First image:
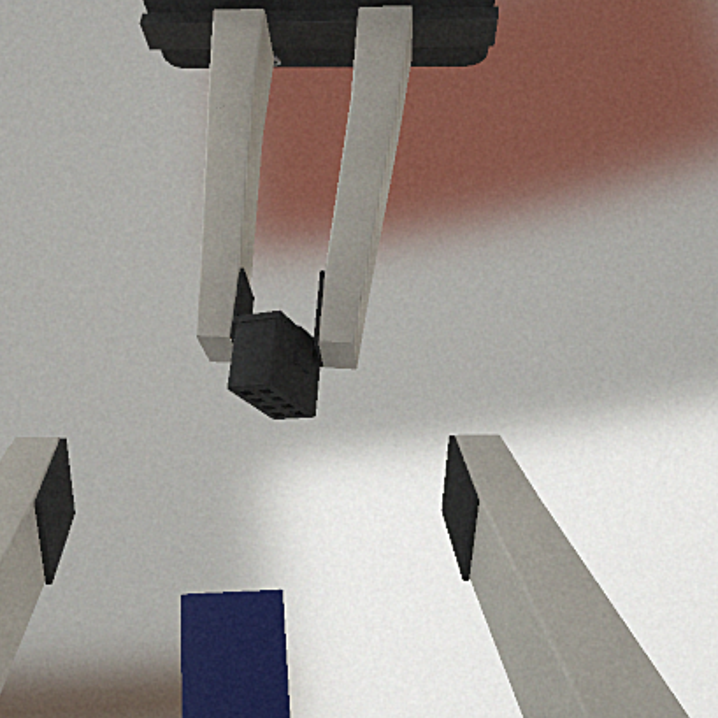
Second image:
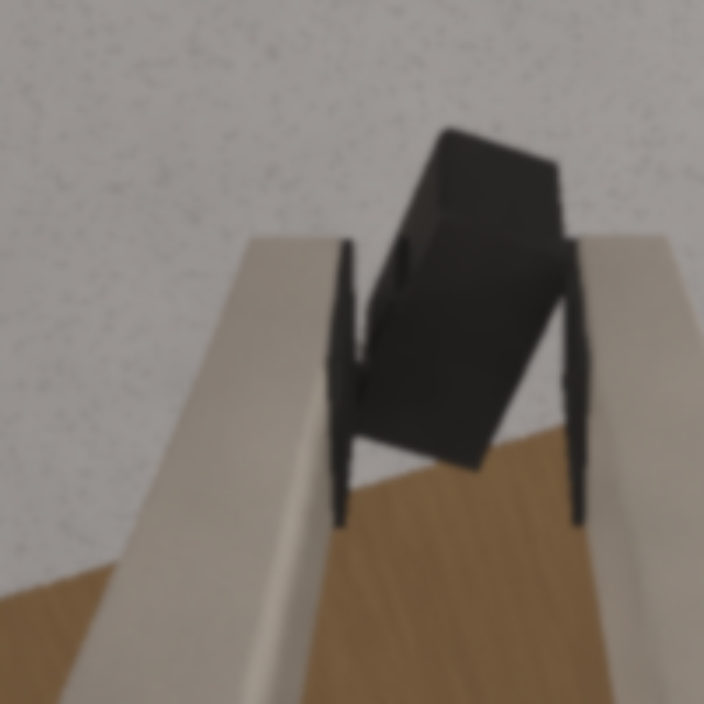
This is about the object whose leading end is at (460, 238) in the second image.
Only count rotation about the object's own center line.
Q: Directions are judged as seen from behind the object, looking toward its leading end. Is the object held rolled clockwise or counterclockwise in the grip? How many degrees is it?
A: Clockwise, 20.9 degrees
